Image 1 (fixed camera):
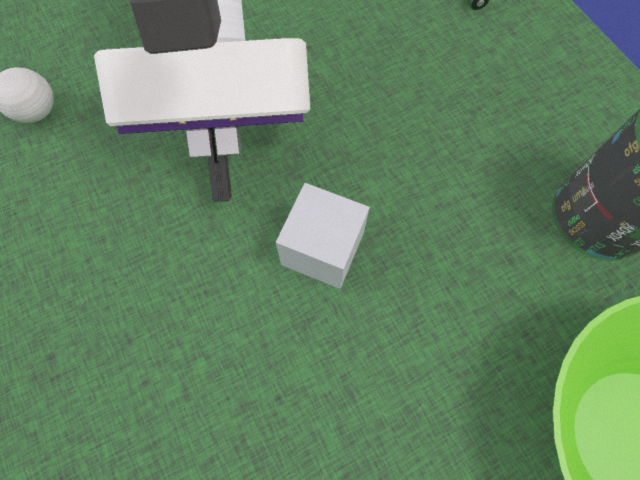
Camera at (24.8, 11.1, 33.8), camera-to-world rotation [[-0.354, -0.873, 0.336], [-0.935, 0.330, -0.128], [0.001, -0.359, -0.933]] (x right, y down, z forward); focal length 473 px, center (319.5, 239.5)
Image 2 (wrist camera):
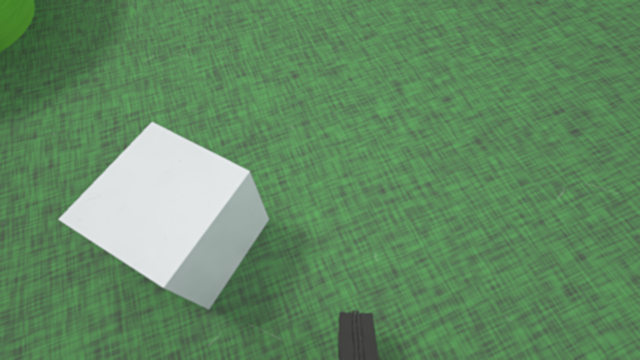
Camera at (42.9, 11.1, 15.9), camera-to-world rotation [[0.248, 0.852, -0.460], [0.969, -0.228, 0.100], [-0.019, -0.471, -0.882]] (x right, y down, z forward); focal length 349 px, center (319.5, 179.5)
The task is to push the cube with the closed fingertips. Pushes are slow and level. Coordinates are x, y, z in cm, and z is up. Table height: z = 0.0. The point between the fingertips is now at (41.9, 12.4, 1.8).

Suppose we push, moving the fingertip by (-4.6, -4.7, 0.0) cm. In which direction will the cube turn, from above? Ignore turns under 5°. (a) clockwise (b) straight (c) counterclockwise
b

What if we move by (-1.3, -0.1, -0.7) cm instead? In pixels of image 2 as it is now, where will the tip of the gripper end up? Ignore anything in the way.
(341, 295)

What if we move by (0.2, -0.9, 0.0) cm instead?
(333, 337)
